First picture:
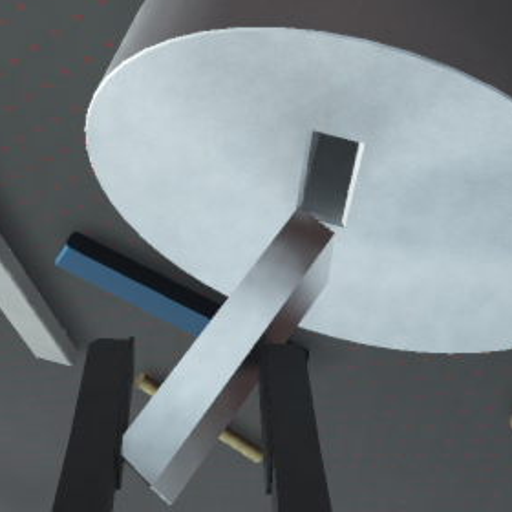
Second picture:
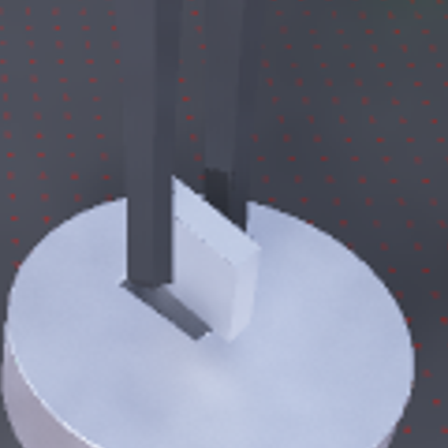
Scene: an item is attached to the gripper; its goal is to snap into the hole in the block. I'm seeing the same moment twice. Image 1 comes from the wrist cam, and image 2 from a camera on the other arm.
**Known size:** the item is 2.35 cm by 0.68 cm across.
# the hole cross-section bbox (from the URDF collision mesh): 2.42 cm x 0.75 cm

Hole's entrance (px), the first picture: (327, 181)
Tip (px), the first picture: (314, 245)
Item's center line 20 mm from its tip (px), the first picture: (240, 346)
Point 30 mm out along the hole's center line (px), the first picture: (284, 362)
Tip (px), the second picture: (200, 299)
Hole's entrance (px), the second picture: (167, 302)
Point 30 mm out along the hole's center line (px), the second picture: (187, 207)
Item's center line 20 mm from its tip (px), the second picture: (202, 265)
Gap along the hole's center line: 7 mm
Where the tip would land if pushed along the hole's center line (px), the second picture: (195, 321)
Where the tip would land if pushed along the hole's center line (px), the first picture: (323, 208)
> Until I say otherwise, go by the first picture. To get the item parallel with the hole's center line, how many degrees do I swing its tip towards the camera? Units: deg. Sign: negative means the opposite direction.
-10
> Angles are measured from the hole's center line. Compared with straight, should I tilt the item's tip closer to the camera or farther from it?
Farther from the camera.
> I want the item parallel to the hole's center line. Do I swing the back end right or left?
Right
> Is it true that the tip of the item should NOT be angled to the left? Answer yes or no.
no
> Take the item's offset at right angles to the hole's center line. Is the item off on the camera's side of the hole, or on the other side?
the other side
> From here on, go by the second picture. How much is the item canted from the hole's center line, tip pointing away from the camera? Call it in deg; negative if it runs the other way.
24
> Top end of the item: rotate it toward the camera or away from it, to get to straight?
Away
